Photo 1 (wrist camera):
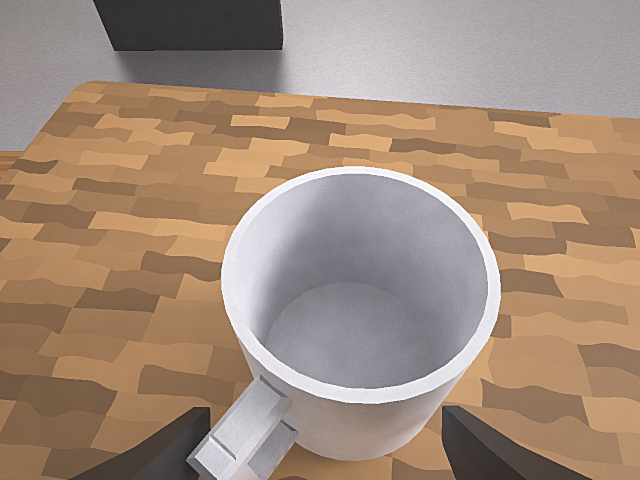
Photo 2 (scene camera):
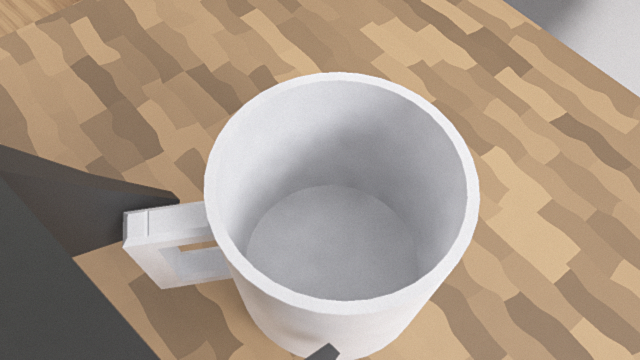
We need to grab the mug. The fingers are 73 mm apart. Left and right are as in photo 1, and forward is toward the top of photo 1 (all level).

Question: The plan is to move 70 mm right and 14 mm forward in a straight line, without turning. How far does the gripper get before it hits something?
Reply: About 1 mm
